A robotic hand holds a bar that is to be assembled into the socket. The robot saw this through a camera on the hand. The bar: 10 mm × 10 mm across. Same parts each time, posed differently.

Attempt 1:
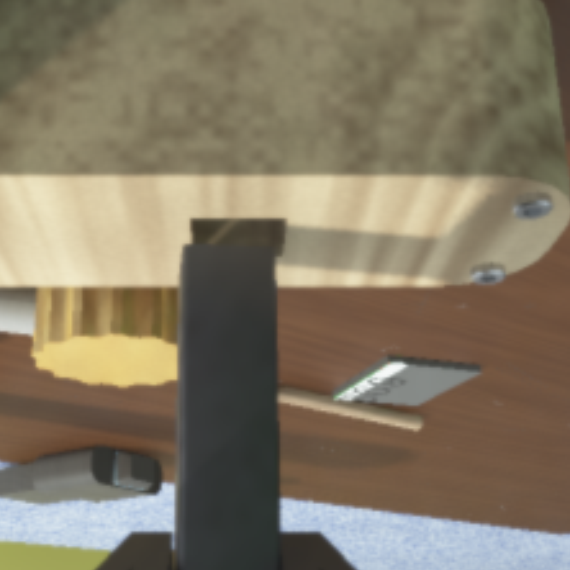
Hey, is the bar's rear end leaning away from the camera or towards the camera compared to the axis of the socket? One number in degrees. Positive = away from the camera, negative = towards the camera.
0

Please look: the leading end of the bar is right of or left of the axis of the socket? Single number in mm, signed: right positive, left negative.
-1.4
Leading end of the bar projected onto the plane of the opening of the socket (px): (225, 240)
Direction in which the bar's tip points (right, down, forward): [0.00, -0.94, 0.33]

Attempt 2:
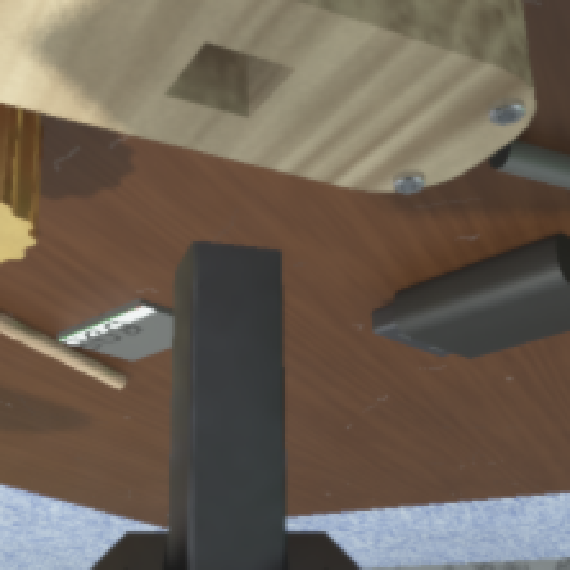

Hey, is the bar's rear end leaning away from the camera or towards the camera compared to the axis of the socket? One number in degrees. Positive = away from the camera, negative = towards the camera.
+2

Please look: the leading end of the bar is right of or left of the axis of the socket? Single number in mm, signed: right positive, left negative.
-0.4
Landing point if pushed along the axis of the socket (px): (225, 133)
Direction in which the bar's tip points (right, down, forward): [0.00, -0.95, 0.32]

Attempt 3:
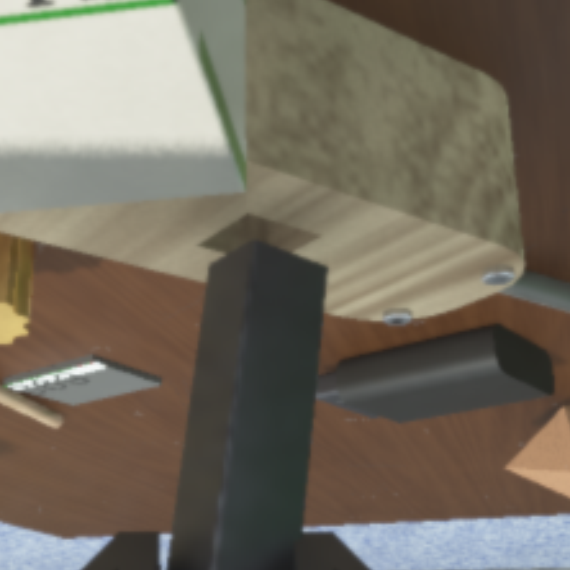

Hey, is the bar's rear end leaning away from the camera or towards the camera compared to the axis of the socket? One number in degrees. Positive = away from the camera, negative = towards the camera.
-1

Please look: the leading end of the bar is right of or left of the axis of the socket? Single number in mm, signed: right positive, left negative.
+1.0
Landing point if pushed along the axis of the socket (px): (267, 228)
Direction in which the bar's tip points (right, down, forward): [0.12, -0.93, 0.33]

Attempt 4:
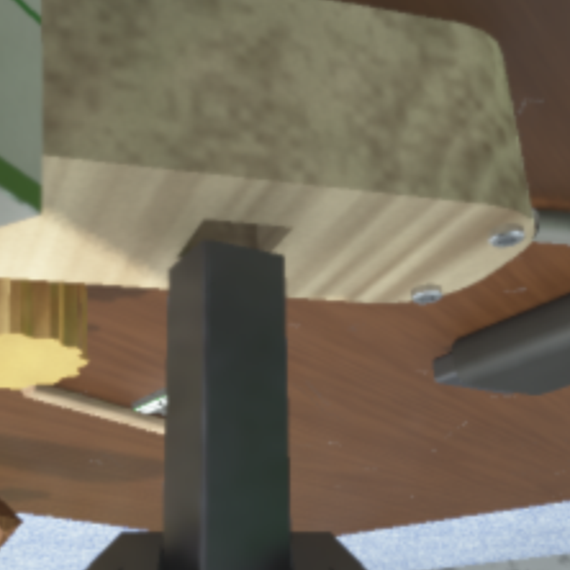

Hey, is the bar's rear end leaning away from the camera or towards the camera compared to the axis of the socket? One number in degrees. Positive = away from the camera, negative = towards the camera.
0

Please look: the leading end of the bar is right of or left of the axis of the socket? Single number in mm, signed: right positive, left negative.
-1.0
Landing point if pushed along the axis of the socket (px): (224, 239)
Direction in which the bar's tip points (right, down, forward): [0.00, -0.94, 0.33]

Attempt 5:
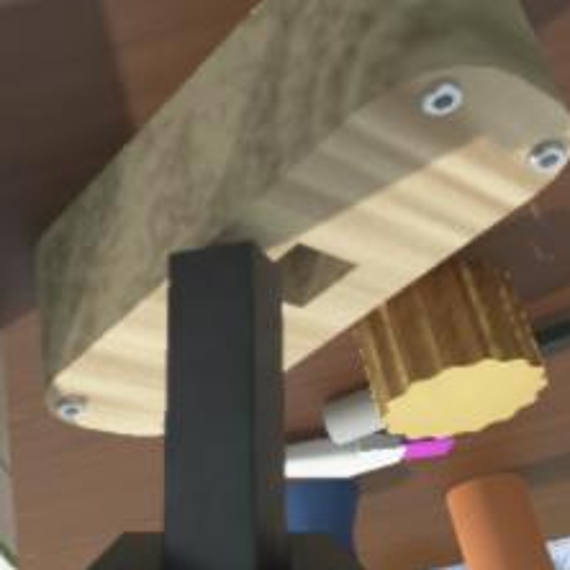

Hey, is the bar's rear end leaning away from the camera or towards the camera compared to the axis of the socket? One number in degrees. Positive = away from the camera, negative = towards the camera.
+10

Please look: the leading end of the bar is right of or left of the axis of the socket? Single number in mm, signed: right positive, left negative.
-7.9
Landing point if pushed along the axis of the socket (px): (222, 244)
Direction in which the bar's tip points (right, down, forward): [0.00, -0.94, 0.33]

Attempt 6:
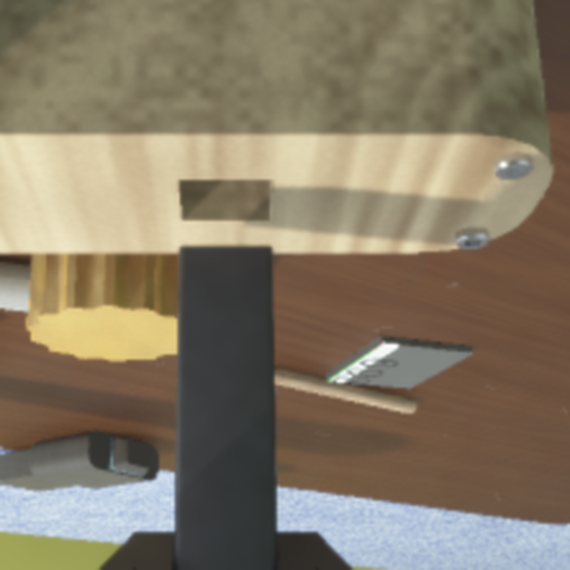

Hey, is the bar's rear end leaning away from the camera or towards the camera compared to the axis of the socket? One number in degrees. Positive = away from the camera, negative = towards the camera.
0

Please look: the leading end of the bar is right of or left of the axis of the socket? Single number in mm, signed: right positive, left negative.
0.0
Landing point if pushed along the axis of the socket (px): (225, 201)
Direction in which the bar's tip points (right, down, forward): [0.00, -0.94, 0.33]
